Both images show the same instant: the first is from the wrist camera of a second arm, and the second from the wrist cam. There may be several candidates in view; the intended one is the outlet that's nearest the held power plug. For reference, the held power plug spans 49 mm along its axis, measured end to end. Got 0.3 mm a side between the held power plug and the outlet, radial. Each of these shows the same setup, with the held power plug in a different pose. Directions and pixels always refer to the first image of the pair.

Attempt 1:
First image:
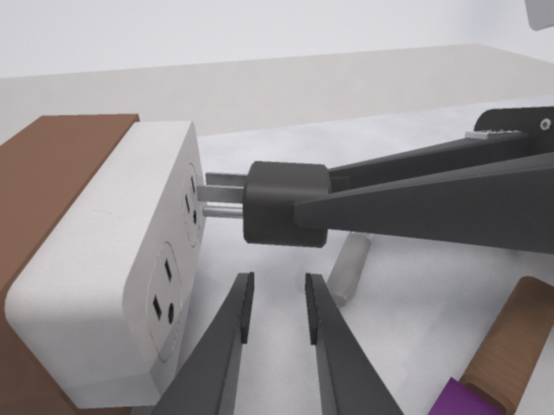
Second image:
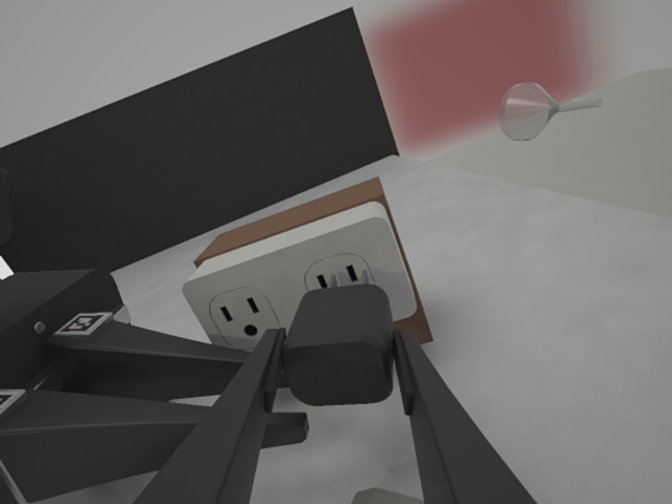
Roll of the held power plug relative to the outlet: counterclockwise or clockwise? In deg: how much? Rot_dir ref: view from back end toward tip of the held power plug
clockwise, 9°
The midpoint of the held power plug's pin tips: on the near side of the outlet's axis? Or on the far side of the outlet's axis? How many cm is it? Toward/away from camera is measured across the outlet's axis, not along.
far side, 0.39 cm
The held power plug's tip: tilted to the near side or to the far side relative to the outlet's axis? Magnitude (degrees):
far side, 4°

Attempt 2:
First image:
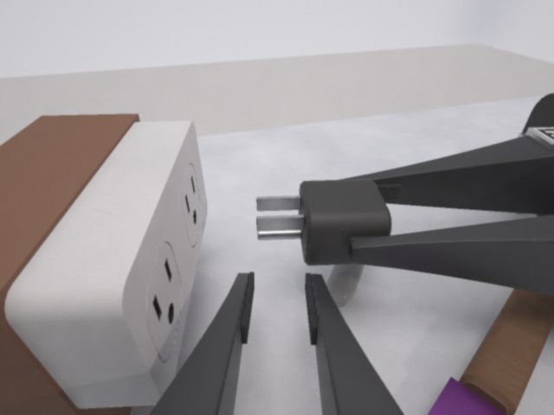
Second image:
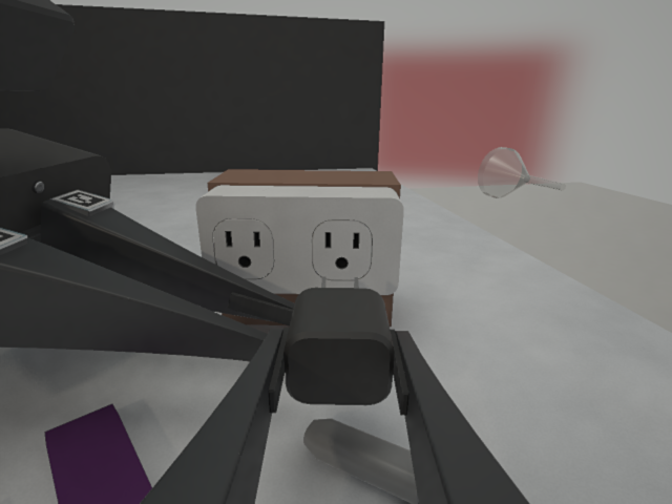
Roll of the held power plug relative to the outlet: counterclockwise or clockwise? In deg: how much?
0°
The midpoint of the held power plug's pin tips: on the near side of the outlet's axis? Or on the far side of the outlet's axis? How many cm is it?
far side, 0.54 cm
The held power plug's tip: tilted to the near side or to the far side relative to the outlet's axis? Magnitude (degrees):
0°
